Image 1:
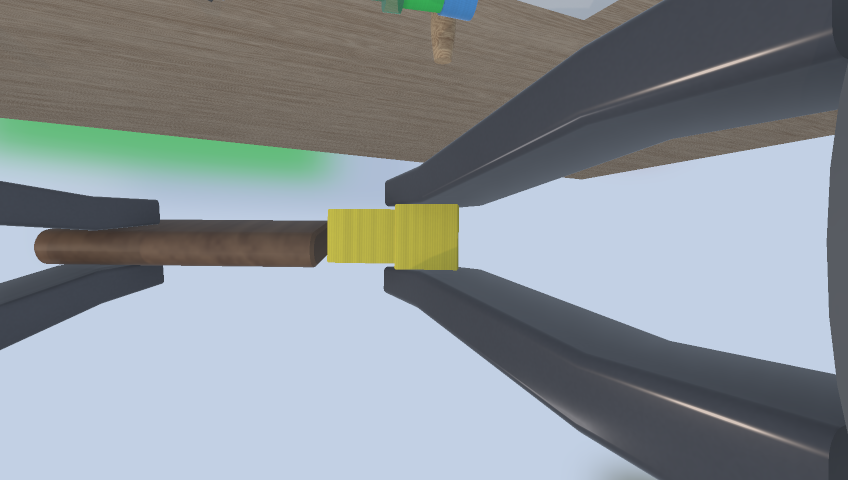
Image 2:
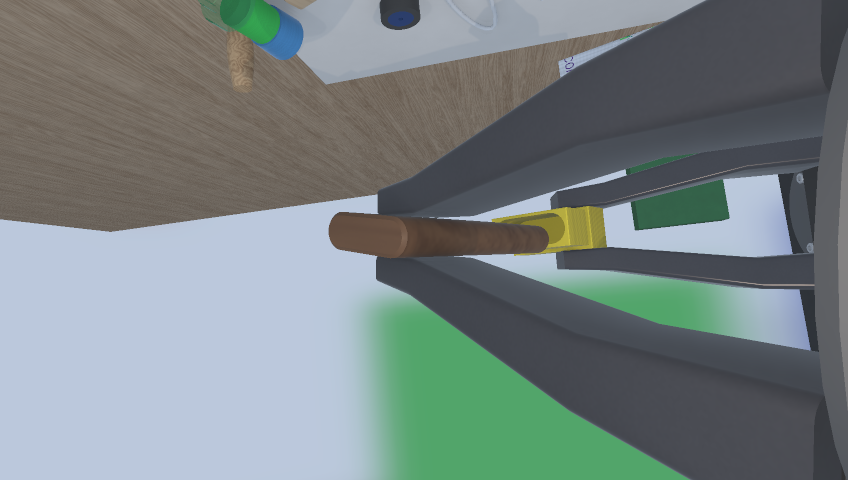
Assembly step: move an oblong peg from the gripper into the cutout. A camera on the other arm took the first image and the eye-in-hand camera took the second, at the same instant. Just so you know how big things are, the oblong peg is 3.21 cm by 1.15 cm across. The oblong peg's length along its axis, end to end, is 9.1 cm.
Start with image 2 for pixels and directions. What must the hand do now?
Turn the oblong peg 12 degrees anticlockwise, as seen from its tail end. Shift the oblong peg 2.8 mm toward the top of the picture and 2.8 mm nearer to the camera. Then push it straight in.
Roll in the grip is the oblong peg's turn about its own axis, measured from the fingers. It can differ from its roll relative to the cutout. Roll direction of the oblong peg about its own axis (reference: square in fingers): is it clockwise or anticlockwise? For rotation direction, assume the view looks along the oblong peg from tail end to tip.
Clockwise
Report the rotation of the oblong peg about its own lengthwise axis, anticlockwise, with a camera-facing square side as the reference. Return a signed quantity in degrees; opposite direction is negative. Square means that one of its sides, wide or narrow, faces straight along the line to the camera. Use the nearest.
-4
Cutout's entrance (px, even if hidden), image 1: (341, 235)
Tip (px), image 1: (325, 242)
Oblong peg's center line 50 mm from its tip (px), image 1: (183, 241)
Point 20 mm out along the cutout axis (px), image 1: (283, 235)
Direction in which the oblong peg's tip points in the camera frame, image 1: [1.00, 0.01, -0.05]
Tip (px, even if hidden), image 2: (515, 237)
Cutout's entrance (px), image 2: (528, 231)
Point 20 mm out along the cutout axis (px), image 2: (504, 230)
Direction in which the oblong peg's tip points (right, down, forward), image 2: [0.63, 0.02, 0.77]
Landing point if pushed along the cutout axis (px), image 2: (522, 237)
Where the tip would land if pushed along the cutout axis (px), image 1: (344, 242)
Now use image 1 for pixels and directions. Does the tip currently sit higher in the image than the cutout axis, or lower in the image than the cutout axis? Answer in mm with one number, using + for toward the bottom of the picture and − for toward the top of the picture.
+2.3
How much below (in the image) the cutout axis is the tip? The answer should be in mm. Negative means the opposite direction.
+2.3
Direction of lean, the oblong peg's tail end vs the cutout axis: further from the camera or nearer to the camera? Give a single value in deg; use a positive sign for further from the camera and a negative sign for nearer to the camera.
-2
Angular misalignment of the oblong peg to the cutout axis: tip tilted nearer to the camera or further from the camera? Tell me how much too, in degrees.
Further, 2 degrees
